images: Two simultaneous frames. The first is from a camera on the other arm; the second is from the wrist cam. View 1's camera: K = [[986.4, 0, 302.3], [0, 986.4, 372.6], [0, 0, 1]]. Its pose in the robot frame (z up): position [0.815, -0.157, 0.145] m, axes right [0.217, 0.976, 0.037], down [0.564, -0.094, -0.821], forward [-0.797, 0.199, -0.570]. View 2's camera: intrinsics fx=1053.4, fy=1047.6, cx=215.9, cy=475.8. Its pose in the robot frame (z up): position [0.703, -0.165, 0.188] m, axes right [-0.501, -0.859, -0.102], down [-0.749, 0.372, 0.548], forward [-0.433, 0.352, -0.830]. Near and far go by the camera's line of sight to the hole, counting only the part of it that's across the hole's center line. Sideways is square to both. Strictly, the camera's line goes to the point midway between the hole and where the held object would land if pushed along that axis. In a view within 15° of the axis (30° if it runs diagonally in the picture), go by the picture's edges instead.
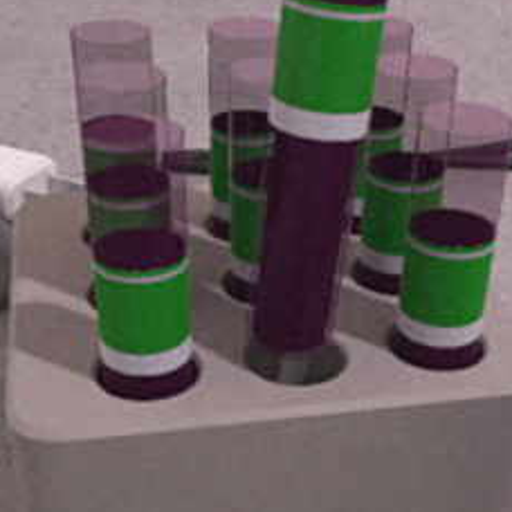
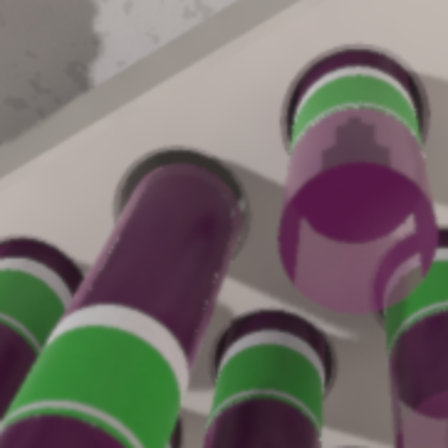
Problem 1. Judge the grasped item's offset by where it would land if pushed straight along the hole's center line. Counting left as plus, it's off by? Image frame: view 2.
-0.7 mm
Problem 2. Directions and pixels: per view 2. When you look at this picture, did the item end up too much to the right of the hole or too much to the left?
right
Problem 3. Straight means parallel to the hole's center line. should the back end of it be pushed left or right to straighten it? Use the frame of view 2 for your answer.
right
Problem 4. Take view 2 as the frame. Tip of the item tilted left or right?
Right
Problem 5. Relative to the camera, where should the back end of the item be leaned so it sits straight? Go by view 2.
Toward the camera
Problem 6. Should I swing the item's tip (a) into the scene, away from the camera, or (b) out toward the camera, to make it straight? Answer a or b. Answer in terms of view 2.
a
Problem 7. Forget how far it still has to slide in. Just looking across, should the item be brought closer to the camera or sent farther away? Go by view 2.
farther away
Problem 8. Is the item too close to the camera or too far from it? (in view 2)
Too close
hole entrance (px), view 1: [296, 355]
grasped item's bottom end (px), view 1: [287, 339]
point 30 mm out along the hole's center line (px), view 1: [302, 205]
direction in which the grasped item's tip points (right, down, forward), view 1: [-0.13, 0.85, 0.51]
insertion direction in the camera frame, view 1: [-0.04, 0.82, 0.57]
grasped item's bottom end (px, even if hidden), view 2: [186, 215]
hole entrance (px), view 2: [181, 215]
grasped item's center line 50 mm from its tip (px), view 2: [93, 421]
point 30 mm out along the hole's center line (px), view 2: [148, 301]
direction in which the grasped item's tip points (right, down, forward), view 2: [0.17, -0.61, 0.77]
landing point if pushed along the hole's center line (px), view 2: [190, 206]
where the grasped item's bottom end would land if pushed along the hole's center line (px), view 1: [287, 357]
